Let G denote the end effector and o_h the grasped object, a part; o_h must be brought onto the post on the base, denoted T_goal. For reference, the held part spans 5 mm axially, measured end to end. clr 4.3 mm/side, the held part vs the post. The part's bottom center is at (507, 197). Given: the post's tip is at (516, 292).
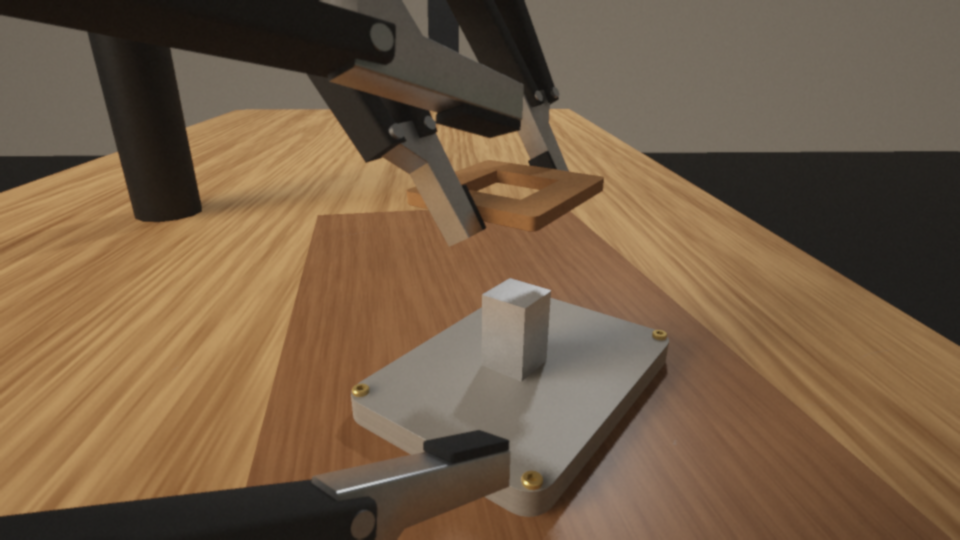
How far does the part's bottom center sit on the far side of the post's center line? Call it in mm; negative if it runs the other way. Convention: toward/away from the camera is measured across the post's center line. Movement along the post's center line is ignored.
+4.6
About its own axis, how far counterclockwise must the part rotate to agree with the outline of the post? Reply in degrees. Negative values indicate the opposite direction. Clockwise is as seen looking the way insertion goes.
-1.7
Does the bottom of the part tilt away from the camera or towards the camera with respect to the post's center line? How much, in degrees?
1.8° away
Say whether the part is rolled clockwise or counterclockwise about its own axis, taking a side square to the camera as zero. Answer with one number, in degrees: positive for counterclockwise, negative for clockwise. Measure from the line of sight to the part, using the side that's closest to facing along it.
-32.0
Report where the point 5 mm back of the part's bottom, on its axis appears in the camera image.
(507, 184)
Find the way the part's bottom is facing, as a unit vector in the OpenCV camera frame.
[0.02, 0.90, 0.43]
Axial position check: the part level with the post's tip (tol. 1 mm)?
No
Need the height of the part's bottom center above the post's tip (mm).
38.1
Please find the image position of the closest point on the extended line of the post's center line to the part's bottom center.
(520, 200)
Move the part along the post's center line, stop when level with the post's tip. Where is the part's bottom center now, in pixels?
(505, 287)
